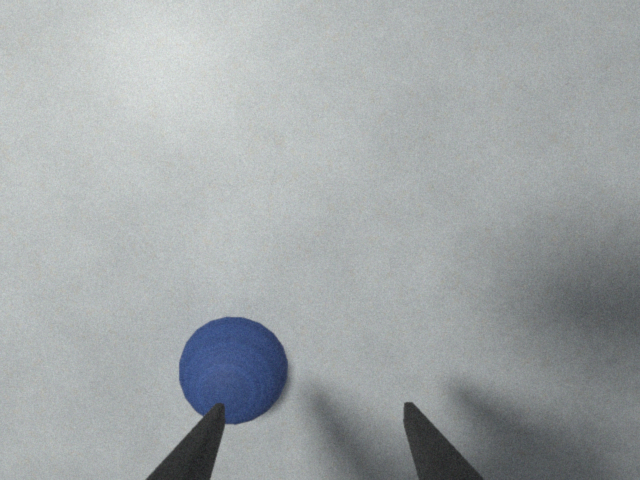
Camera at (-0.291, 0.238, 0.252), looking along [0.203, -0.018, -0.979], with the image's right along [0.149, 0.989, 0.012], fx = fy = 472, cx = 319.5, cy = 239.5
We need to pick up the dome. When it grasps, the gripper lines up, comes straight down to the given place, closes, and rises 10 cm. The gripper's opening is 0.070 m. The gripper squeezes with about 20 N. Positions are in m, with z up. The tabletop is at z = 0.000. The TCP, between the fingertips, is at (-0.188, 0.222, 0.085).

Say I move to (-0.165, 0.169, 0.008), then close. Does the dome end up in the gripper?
Yes

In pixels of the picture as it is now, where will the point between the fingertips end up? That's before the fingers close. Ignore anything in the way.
(227, 385)

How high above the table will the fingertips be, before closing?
0.008 m
